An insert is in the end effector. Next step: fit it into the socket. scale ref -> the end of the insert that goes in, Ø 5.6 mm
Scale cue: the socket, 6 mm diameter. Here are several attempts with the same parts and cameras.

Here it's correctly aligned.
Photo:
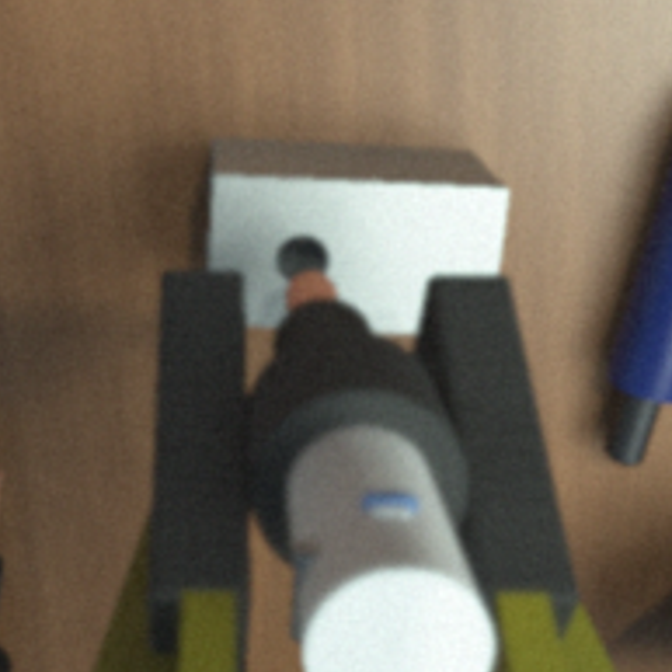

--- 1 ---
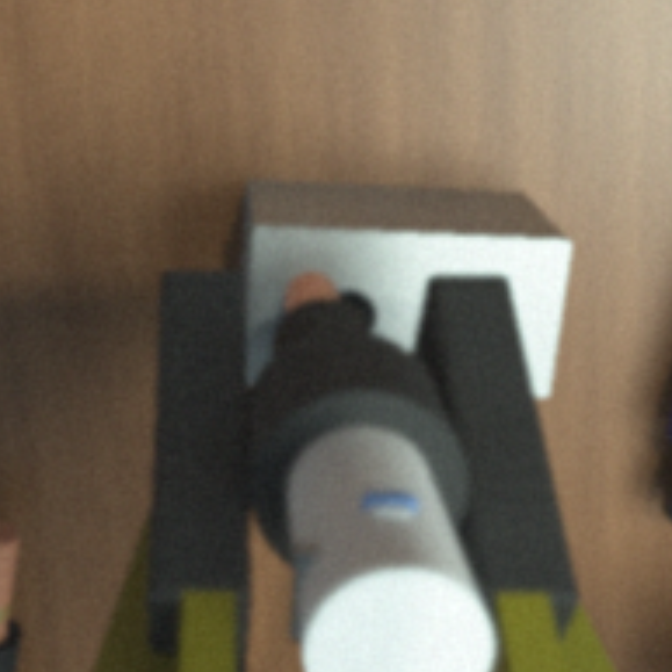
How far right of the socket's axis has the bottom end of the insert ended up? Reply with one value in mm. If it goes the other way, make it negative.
-3.1
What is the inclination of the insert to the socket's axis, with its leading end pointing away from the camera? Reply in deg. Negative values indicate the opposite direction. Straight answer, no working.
0
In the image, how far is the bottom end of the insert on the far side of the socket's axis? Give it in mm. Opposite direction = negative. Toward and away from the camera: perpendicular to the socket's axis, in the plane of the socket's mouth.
-3.4
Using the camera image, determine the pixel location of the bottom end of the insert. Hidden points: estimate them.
x=311, y=296
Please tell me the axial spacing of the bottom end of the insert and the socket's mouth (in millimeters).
0.1 mm

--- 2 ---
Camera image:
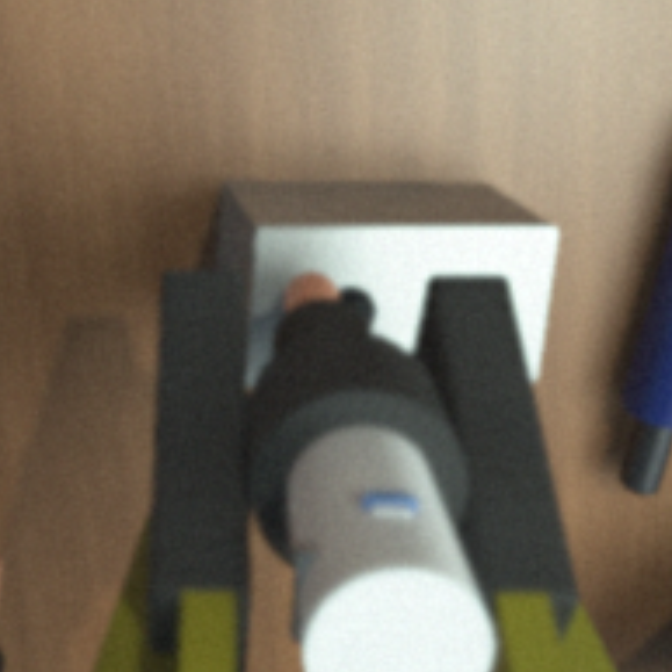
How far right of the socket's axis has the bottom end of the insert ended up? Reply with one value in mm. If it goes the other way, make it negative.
-4.3
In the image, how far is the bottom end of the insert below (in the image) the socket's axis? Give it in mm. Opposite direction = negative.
-2.5
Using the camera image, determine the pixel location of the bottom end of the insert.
x=311, y=296
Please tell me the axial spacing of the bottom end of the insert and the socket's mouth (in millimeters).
0.6 mm

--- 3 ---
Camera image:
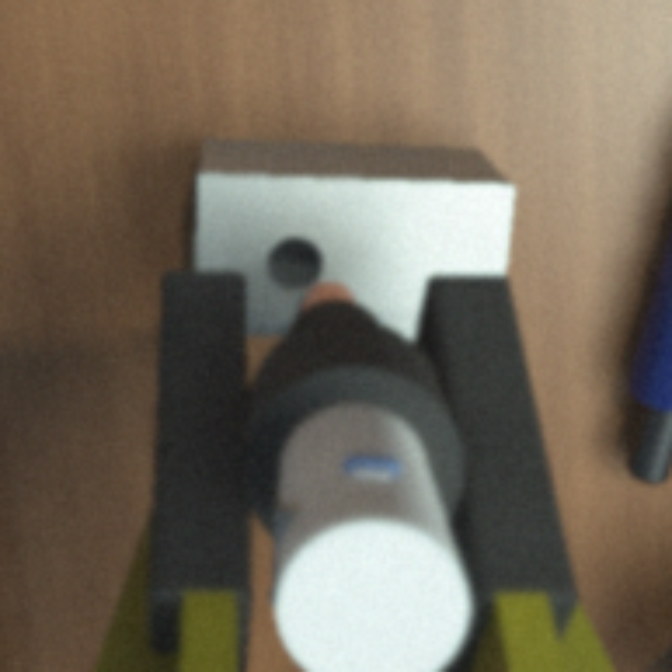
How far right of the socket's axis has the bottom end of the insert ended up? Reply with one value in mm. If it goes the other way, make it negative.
2.8
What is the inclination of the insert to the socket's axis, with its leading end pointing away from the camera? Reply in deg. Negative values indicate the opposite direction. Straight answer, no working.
2
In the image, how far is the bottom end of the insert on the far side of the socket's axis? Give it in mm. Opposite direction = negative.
4.1
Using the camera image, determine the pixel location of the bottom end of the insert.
x=330, y=306
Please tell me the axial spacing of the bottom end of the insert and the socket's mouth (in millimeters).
3.7 mm

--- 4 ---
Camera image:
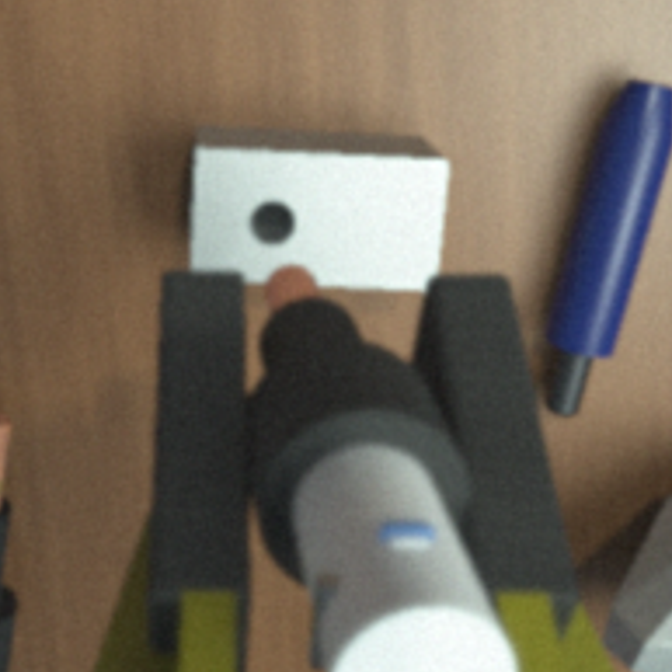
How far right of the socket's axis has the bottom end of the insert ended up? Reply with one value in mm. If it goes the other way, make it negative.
-0.1
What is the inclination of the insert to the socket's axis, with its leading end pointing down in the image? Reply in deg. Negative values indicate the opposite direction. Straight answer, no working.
-6
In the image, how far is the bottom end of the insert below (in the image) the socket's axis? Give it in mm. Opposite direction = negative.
-1.5
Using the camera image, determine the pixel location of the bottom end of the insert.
x=290, y=287
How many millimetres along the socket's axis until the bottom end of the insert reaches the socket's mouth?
Can't tell exactly when looking along the axis: about 33 to 51 mm. A look from the side would settle it.

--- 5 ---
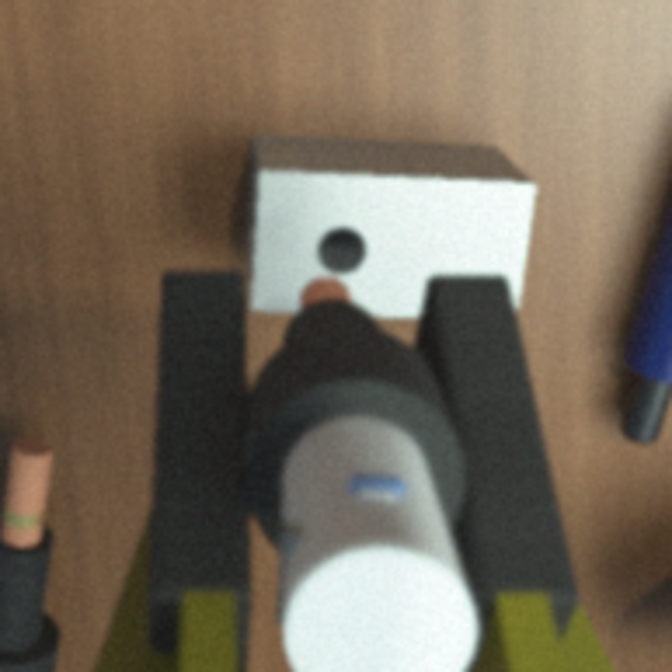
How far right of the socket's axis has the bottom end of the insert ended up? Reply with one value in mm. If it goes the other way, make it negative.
-3.4
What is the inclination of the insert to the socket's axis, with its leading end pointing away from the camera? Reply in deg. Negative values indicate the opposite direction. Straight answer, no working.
3
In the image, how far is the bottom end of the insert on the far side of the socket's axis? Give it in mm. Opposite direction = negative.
-2.7
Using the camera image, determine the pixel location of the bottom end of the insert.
x=325, y=300
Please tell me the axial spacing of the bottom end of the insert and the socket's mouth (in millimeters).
22.0 mm

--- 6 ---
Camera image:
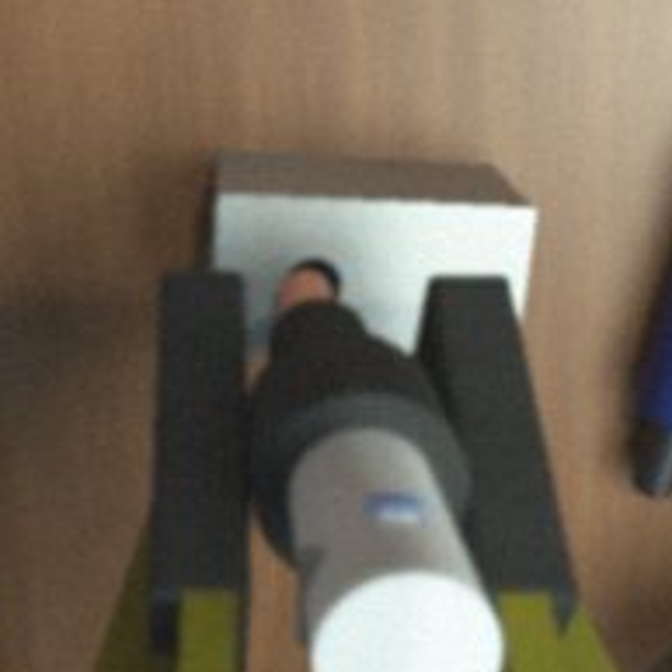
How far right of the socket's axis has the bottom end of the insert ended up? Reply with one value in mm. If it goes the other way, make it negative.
-1.2
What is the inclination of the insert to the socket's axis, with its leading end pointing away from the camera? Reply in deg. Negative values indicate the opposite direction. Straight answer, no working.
-1
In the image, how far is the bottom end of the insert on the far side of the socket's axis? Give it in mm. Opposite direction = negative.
0.2
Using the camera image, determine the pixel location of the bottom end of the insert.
x=304, y=295
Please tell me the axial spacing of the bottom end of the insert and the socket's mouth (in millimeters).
1.7 mm
